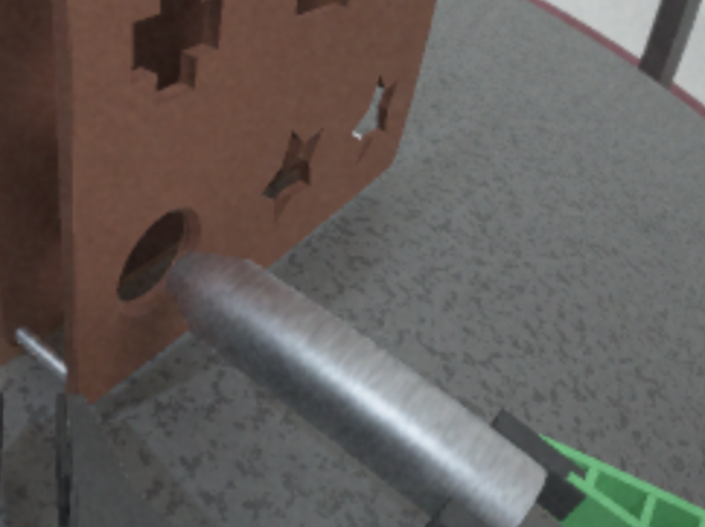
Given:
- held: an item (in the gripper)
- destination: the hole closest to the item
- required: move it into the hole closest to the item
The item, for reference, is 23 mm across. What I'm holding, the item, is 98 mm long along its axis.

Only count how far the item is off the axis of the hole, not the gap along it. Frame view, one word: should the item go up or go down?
down
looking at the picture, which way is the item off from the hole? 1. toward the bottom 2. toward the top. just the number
2
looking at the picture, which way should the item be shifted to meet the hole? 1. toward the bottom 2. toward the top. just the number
1
